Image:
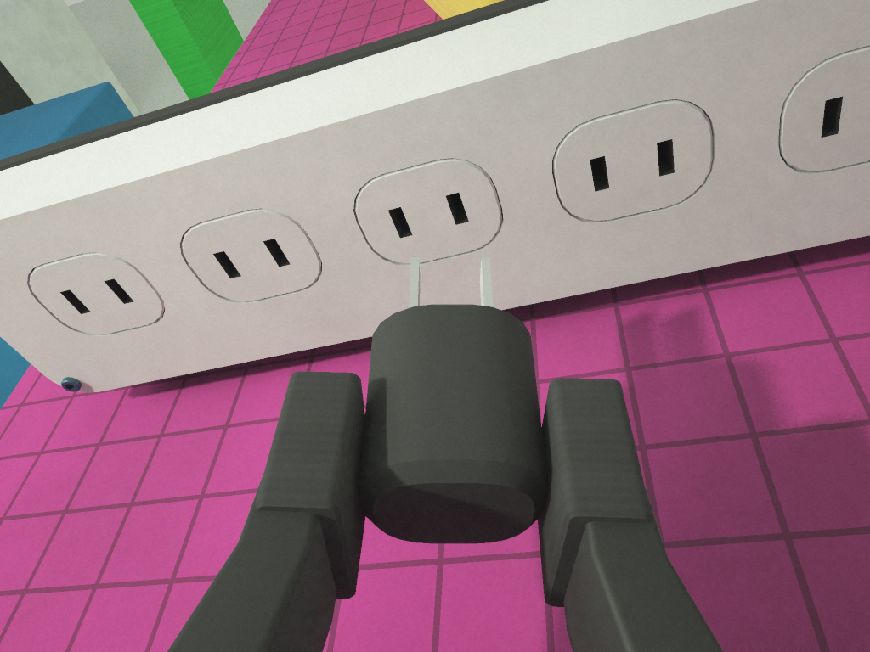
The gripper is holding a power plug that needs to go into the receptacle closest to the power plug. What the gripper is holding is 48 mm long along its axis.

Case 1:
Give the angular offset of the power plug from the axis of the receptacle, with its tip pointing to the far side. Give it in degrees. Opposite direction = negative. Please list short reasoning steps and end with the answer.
Tip at (450,268)
30 mm back along its center line: (451,404)
If it were straight, that would be at (448,395)
The difference has a component of 8.9 px to the far side
At about 4.06 px/mm, that's 8.9 / 4.06 = 2.2 mm
Its back end leans asin(2.2 / 30) = 4° that way, so its tip points to the near side
=> -4
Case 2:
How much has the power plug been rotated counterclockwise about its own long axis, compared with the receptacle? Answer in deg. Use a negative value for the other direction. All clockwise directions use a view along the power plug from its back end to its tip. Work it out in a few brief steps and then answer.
Across its tip, its midline runs from (411,268) to (488,268)
Matched to the receptacle, that would run from (413,276) to (487,260)
So it's rolled about 17° clockwise
=> -17
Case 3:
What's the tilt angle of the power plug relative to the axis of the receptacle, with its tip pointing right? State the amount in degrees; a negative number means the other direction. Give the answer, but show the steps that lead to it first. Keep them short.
Tip at (450,268)
30 mm back along its center line: (451,404)
If it were straight, that would be at (448,395)
The difference has a component of 4.5 px right
At about 6.52 px/mm, that's 4.5 / 6.52 = 0.7 mm
Its back end leans asin(0.7 / 30) = 1° that way, so its tip points left
=> -1
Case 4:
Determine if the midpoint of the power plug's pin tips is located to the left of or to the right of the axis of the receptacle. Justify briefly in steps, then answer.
Tip at (450,268), receptacle at (428,216)
Gap along the axis ≈ 21.4 mm
Pushed straight in, it lands at (451,202)
Its miss has a component of 22.1 px right
Scale that way ≈ 4.76 px/mm
Offset = 22.1 / 4.76 = 4.6 mm
=> right
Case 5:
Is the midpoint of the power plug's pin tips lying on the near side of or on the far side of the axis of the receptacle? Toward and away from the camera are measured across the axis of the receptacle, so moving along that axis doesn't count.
near side
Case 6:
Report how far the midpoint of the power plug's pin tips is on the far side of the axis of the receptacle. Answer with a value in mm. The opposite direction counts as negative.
-3.7
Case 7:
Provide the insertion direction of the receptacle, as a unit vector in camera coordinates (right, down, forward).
[0.03, -0.71, 0.70]
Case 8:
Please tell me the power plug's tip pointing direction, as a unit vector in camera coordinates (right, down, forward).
[0.01, -0.76, 0.65]
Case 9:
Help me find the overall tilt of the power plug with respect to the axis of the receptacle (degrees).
4 degrees
